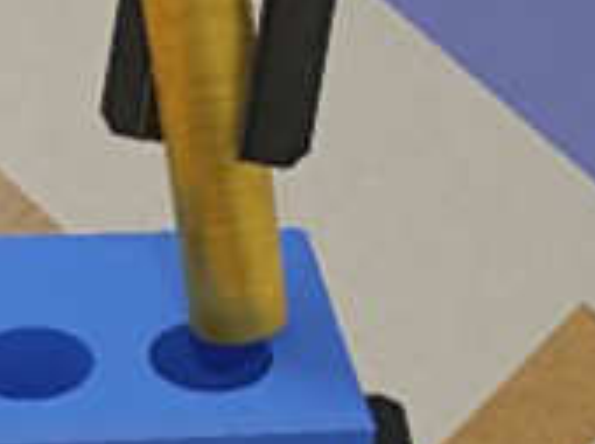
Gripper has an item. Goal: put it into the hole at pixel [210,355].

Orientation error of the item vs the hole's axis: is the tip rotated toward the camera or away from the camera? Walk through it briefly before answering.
If it were straight, the item would be seen about 57° from end-on
It's seen about 59° from end-on
Its rear end leans 59 - 57 = 2° away from the camera, so its tip points toward the camera
So: Toward

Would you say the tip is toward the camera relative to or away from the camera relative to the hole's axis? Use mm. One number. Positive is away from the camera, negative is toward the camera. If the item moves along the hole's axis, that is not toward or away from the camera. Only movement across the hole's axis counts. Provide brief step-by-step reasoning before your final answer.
Tip at [238, 317], hole at [210, 355]
Gap along the axis ≈ 0.9 mm
Pushed straight in, it lands at [238, 325]
Its miss has a component of 31.7 px away from the camera
Scale that way ≈ 5.56 px/mm
Offset = 31.7 / 5.56 = 5.7 mm
So: 5.7

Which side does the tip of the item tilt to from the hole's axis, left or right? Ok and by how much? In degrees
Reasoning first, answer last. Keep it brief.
Tip at [238, 317]
30 mm back along its center line: [204, 49]
If it were straight, that would be at [253, 52]
The difference has a component of 49.7 px left
At about 10.46 px/mm, that's 49.7 / 10.46 = 4.8 mm
Its rear end leans asin(4.8 / 30) = 9° that way, so its tip points right
So: 9° right
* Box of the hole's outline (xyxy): [147, 320, 273, 393]
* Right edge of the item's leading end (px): [288, 313]
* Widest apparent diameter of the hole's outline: 125 px
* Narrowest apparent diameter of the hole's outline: 72 px
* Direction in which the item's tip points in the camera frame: [0.12, 0.91, 0.39]
